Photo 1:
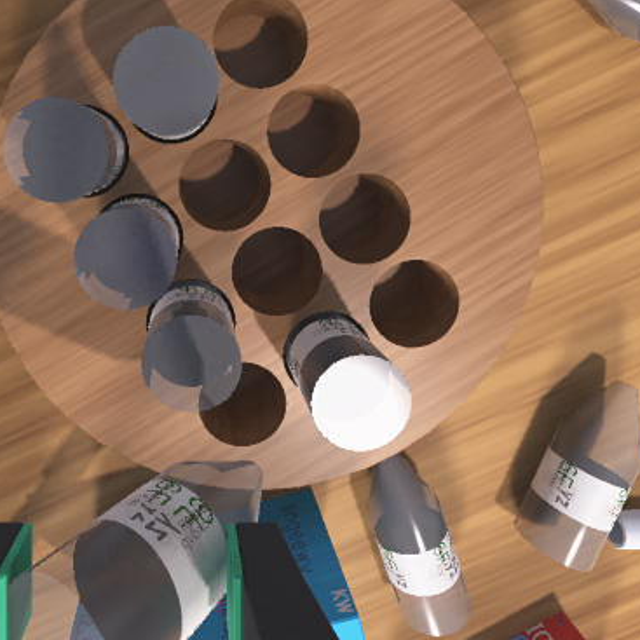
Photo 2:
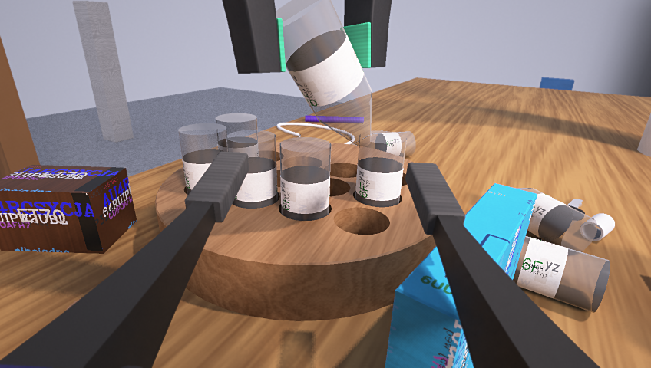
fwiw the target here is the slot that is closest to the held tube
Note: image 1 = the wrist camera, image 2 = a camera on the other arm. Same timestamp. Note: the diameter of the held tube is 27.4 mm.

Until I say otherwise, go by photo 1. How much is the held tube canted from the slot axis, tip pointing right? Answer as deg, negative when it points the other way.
+33
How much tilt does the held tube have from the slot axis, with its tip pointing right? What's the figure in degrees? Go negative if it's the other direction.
+33
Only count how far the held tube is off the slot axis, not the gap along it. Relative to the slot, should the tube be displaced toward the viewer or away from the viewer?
Away from the viewer
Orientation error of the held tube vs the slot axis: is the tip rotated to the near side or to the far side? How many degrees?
Far side, 10°
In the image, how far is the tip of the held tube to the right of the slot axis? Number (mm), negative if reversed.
-1.4
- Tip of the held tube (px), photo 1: [252, 473]
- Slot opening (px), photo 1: [242, 404]
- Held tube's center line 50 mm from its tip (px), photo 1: [130, 585]
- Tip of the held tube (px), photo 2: [364, 142]
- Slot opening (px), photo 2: [361, 220]
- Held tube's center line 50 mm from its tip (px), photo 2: [317, 54]
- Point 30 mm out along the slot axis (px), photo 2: [365, 168]
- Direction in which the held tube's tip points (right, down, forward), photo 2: [0.45, 0.64, 0.62]
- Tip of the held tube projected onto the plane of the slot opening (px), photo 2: [358, 220]
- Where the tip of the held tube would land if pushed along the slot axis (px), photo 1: [237, 402]
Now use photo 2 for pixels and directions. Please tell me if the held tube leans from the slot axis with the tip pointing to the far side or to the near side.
Far side
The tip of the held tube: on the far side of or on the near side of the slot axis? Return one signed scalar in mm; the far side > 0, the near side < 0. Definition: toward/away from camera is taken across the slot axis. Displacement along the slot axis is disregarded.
-0.6
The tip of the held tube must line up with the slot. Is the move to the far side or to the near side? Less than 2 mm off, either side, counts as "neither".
neither
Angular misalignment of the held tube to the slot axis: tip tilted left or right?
Right
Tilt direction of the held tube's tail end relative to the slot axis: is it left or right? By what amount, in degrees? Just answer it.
Left, 25°
